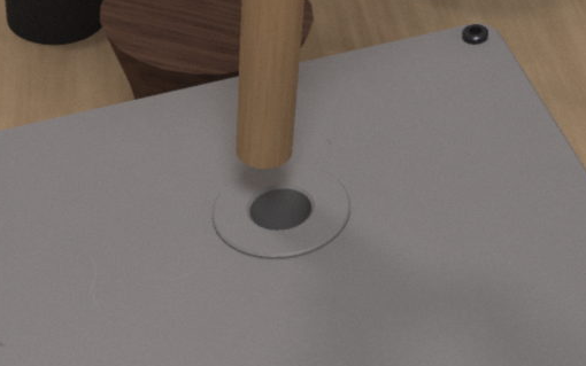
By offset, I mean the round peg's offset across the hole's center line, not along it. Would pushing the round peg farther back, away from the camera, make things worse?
Yes
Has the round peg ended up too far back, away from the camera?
Yes
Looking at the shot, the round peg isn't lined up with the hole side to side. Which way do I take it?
Right
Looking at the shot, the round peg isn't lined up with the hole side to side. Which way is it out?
Left
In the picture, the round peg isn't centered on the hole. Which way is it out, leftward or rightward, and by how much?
Leftward, 2.0 mm
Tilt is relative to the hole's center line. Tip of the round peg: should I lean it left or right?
Right.
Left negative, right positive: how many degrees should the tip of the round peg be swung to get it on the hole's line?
7°
